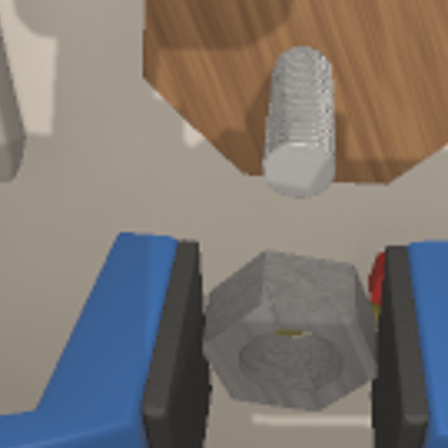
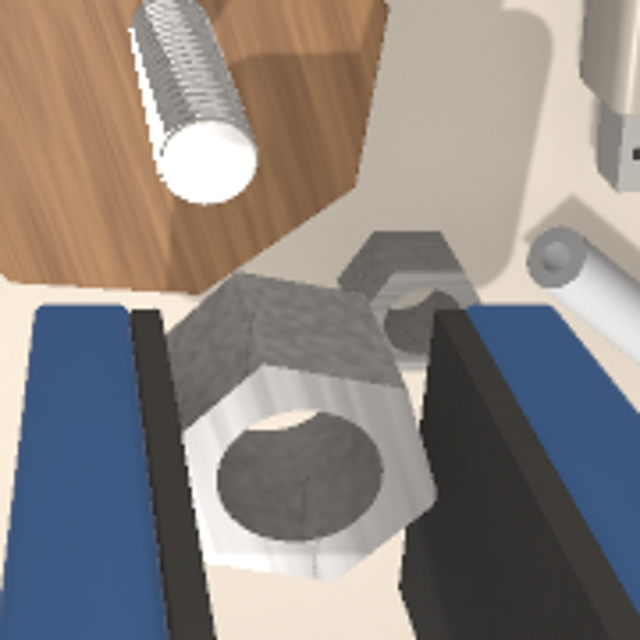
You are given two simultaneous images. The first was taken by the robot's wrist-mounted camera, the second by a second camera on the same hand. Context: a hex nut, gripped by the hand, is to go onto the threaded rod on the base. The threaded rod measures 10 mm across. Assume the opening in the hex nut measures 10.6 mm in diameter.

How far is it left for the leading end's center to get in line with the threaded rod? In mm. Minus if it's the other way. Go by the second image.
0
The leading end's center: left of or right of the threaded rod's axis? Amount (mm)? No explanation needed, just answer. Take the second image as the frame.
0 mm
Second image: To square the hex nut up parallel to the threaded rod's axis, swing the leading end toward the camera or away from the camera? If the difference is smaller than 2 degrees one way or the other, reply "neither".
neither
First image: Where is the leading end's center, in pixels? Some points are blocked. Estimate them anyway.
(293, 305)
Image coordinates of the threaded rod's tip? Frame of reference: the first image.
(298, 172)
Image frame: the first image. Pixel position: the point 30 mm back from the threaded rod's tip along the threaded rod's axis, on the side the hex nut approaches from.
(292, 336)
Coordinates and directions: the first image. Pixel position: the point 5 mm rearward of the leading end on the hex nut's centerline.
(292, 338)
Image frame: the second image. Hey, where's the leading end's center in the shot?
(268, 371)
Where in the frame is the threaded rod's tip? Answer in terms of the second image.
(208, 163)
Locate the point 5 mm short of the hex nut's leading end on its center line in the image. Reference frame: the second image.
(286, 430)
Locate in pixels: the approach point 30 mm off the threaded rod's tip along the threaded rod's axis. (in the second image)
(284, 426)
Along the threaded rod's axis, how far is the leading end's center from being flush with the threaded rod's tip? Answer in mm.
25 mm
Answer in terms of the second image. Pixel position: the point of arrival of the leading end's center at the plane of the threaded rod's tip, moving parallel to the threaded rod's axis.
(208, 163)
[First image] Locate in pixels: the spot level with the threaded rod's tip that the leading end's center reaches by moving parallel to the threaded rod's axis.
(298, 172)
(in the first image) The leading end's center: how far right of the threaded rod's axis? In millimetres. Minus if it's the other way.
0
